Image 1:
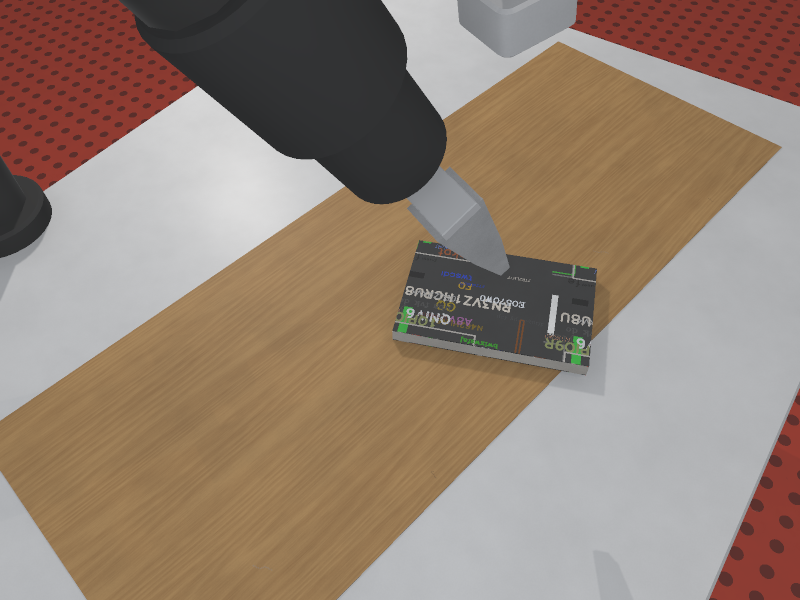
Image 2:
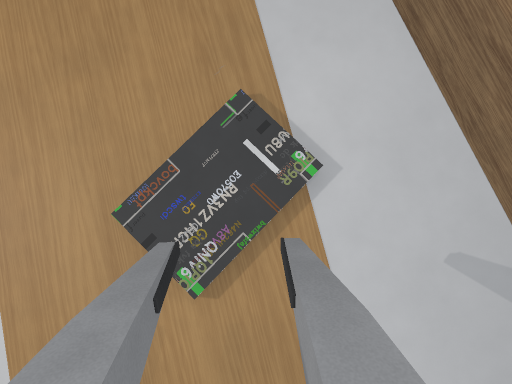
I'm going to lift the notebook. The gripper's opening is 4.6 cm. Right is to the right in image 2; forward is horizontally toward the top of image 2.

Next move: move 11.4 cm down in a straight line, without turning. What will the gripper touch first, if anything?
The notebook
